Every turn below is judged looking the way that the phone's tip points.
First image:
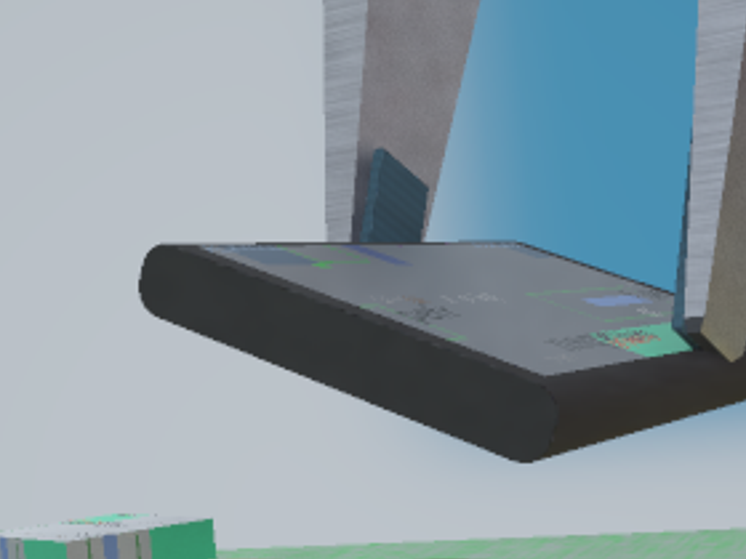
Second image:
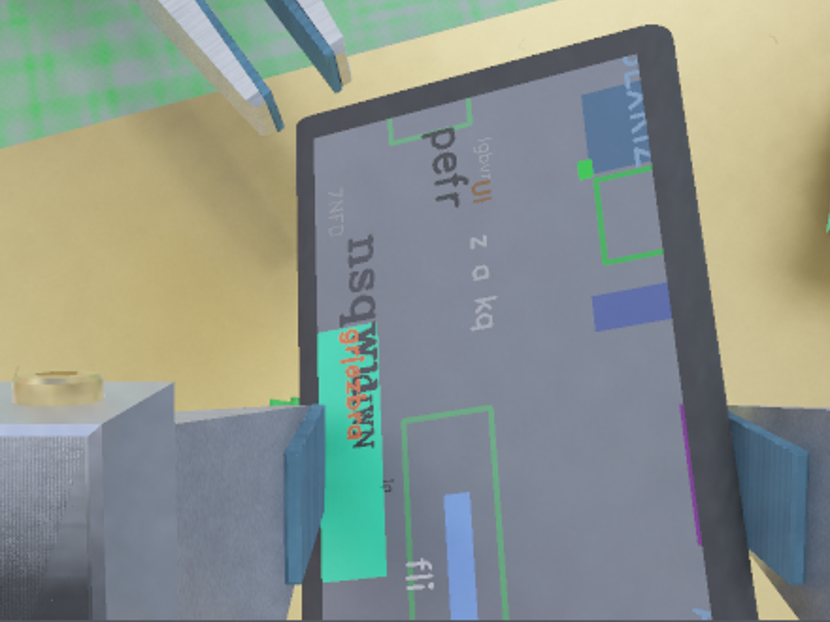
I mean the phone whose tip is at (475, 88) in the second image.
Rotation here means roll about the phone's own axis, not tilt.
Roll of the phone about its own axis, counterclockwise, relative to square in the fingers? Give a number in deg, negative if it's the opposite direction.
22.9
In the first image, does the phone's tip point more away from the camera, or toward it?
Toward
